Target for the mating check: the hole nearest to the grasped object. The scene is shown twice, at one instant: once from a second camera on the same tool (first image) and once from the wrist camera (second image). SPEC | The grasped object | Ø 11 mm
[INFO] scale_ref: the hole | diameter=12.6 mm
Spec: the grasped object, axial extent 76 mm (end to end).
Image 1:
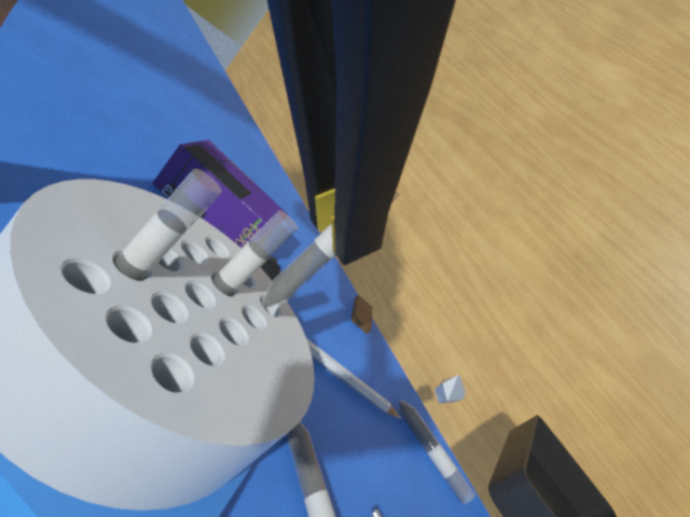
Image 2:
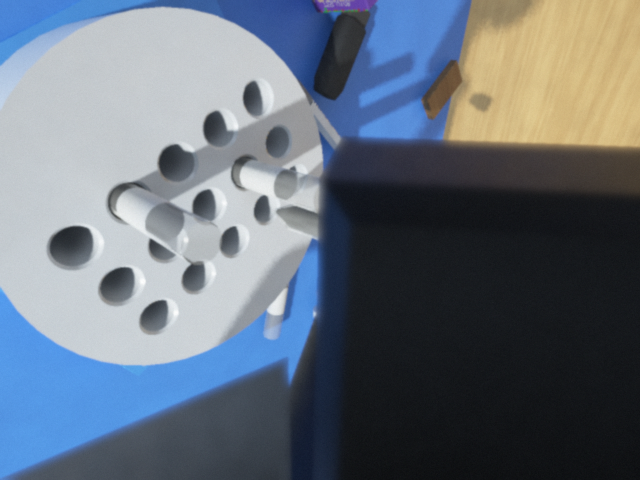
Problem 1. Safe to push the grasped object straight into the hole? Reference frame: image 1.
No. Swing the grasped object's tail end 2.7 deg closer to the camera, pivoting on its leading end. Move the grasped object 0.001 m down in the image. Then guide it straight in.
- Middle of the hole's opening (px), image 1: [254, 317]
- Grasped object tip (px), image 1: [263, 306]
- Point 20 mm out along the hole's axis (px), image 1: [284, 288]
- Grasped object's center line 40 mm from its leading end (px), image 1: [327, 245]
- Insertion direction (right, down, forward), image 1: [-0.71, 0.66, 0.23]
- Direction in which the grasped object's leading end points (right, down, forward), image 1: [-0.72, 0.67, 0.19]
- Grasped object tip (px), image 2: [276, 211]
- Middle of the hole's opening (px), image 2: [267, 209]
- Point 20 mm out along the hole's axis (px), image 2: [299, 221]
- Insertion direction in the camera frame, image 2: [-0.73, -0.30, 0.62]
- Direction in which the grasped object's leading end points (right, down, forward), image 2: [-0.76, -0.26, 0.60]
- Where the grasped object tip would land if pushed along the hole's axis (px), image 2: [266, 207]
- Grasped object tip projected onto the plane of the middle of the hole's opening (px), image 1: [253, 315]
